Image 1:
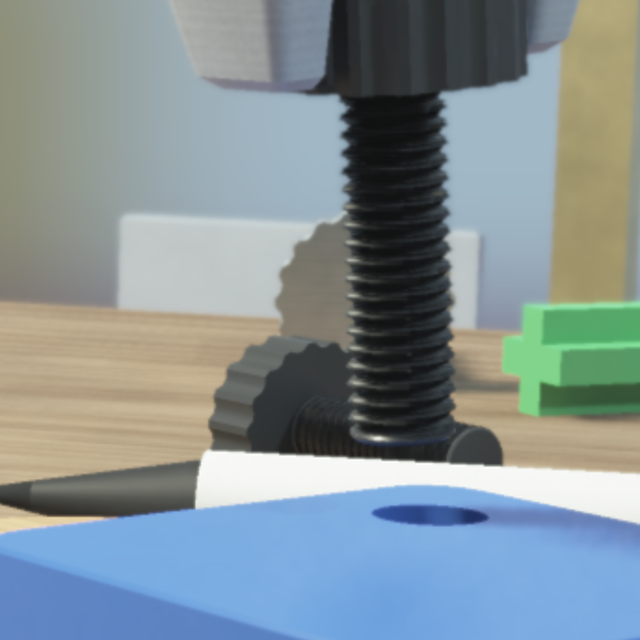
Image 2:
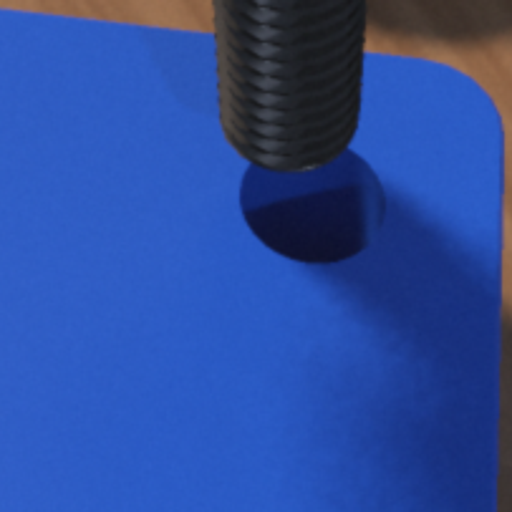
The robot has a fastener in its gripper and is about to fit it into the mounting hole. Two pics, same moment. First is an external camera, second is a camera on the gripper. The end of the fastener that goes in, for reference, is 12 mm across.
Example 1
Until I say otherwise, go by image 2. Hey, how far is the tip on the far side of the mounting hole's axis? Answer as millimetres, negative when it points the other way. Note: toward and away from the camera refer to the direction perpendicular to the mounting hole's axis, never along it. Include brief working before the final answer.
Image 2: tip at [290, 116], mounting hole at [312, 200]
Image 1: tip at [403, 434], mounting hole at [430, 515]
Let g be the gap along the axis, d the offset away from image 2's camera, and s the offset to the right in image 2
s ≈ -3.2 mm
In image 2 it looks 6.1 mm out along the axis: 0.58 g + 0.81 d + 0.01 s = 6.1
In image 1 it looks 8.6 mm out along the axis: 0.98 g + 0.14 d + 0.11 s = 8.6
Solving: g = 9.0 mm, d = 1.1 mm
So: +1.1

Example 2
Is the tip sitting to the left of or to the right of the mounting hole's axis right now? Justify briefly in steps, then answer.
Tip at [290, 116], mounting hole at [312, 200]
Gap along the axis ≈ 9.0 mm
Pushed straight in, it lands at [279, 181]
Its miss has a component of 36.7 px left
Scale that way ≈ 11.42 px/mm
Offset = 36.7 / 11.42 = 3.2 mm
So: left
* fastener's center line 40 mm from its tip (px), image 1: [391, 66]
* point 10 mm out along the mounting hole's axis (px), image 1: [433, 424]
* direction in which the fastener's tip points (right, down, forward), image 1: [0.04, 0.97, 0.23]
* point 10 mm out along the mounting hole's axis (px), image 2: [327, 128]
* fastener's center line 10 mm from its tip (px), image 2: [290, 36]
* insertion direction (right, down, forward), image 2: [-0.11, 0.32, 0.94]
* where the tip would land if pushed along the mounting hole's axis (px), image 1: [400, 515]

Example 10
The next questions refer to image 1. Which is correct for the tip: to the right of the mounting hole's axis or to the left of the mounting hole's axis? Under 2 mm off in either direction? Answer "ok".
left

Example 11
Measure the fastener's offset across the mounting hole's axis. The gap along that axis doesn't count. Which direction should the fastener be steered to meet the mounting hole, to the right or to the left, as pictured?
It should be steered to the right.
